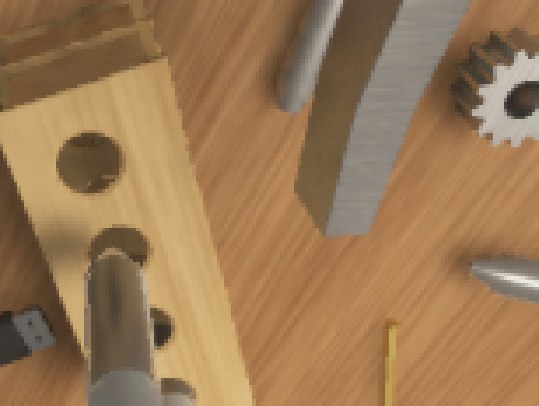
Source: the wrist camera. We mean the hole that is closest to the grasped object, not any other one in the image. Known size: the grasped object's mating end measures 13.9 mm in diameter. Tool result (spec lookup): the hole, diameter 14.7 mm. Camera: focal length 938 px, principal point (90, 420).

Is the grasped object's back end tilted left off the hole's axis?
Yes
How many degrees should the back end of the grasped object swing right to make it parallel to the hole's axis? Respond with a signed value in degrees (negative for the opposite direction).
2.9
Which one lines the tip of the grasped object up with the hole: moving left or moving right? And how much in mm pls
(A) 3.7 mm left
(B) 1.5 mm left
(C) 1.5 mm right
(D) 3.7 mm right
C
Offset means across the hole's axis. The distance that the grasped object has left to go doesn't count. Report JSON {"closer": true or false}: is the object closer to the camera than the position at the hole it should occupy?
{"closer": true}
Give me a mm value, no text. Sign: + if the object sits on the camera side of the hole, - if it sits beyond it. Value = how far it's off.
6.0
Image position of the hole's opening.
(118, 254)
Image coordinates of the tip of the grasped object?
(112, 254)
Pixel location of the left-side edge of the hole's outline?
(88, 260)
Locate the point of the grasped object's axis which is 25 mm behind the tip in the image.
(117, 315)
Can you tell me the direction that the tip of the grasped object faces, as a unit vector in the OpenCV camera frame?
[-0.02, -0.64, 0.76]
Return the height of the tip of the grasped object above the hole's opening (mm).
9.2
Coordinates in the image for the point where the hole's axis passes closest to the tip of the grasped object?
(122, 275)
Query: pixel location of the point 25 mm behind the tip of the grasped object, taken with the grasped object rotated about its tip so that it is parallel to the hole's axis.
(123, 315)
